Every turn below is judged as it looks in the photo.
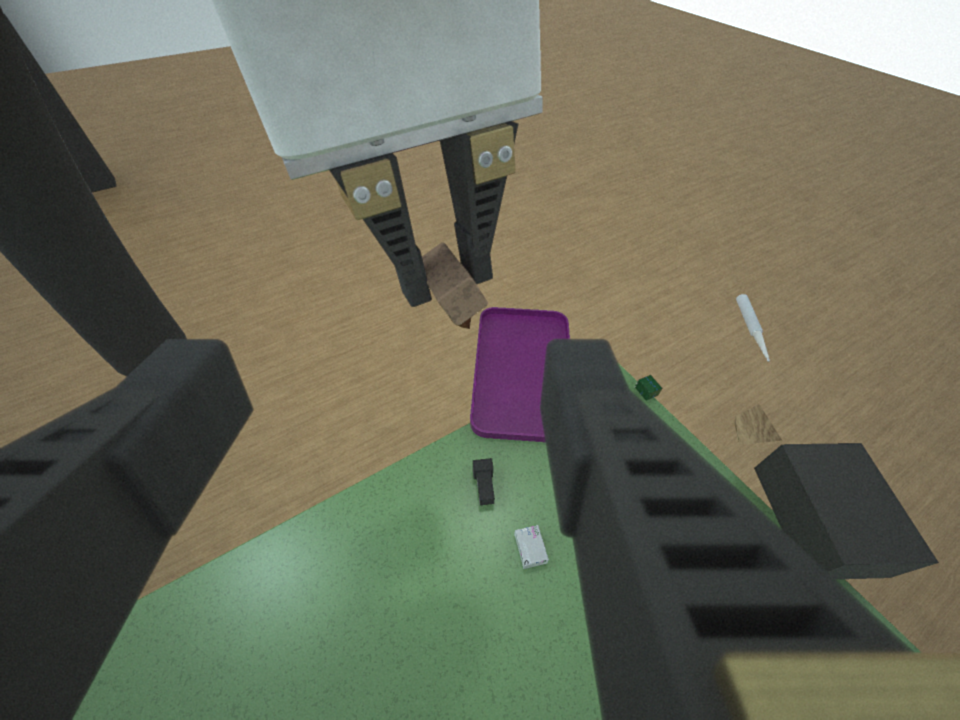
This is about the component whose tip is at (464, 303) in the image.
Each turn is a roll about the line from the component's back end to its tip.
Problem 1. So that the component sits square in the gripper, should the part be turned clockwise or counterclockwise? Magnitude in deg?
Clockwise, 20°
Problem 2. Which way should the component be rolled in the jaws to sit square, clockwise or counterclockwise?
Clockwise
